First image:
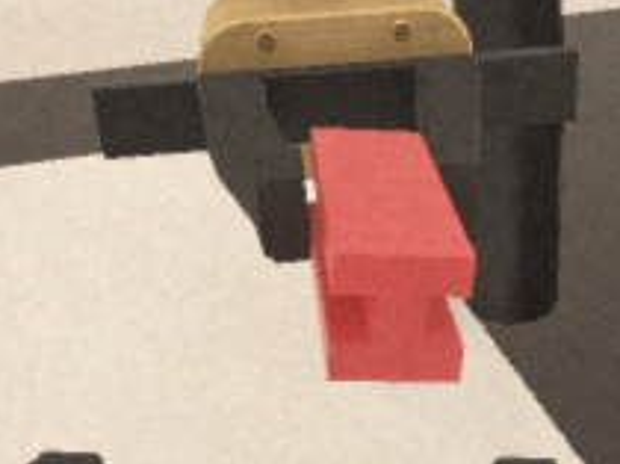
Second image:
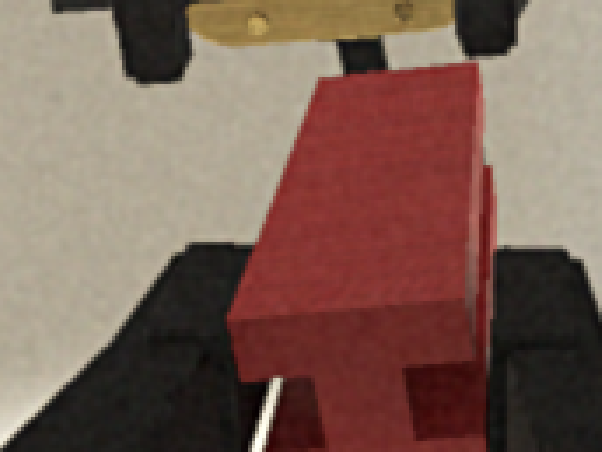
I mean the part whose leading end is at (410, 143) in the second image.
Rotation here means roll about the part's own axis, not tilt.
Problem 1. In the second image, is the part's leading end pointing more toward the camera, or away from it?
Away
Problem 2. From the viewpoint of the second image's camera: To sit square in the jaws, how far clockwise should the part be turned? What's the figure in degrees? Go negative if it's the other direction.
7.2
